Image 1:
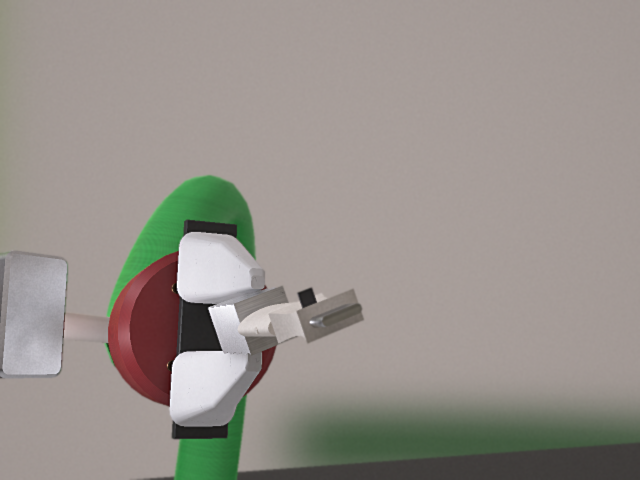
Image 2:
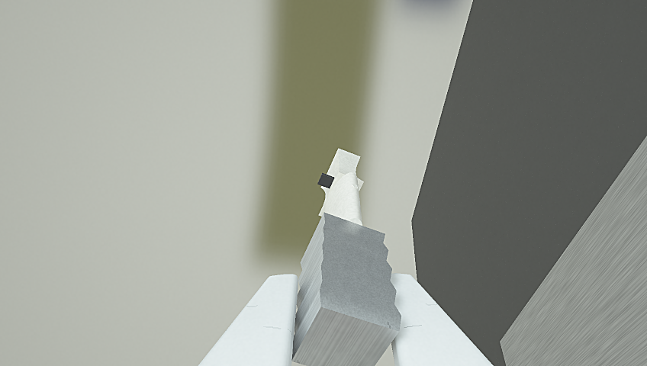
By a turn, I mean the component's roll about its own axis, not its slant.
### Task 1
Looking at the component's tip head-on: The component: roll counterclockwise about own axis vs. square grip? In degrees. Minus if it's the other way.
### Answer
+23

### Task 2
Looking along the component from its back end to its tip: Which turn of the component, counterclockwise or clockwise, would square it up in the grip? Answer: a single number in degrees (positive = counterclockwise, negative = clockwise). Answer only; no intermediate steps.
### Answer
+23

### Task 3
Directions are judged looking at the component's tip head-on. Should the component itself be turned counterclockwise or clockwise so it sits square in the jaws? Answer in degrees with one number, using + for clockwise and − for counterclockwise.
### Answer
+23
